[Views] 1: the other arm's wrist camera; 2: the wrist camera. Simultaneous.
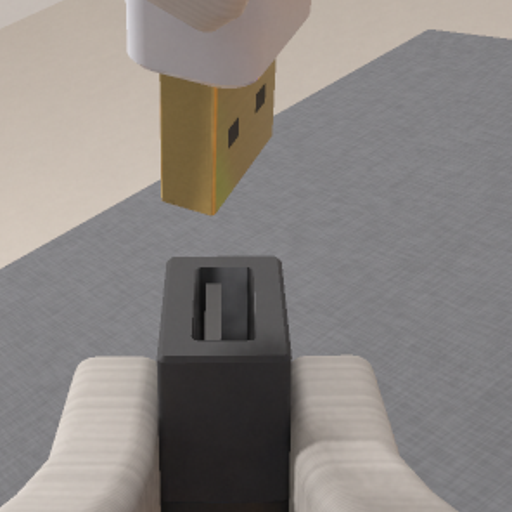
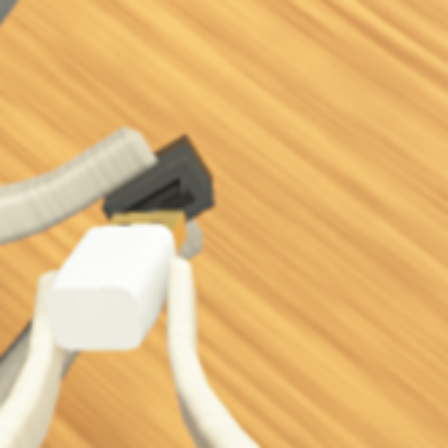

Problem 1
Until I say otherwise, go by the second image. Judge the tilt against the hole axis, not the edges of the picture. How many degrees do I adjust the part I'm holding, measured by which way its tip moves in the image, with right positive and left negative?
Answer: -11.5°

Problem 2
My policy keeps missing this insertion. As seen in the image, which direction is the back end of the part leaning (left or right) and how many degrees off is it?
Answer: Left, 11.5 degrees

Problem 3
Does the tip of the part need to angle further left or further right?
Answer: Further left

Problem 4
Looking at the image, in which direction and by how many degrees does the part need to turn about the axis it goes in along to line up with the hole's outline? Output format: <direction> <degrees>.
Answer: counterclockwise 23.9

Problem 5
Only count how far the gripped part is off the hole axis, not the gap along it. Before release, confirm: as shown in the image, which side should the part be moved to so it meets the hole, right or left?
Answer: Right

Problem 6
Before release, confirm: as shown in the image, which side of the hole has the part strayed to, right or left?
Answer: Left

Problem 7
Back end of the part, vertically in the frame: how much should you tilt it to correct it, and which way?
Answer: 8.7°, up

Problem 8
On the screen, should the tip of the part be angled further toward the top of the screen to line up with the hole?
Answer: No

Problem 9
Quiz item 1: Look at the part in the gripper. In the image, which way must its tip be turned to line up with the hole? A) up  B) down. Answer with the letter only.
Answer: B
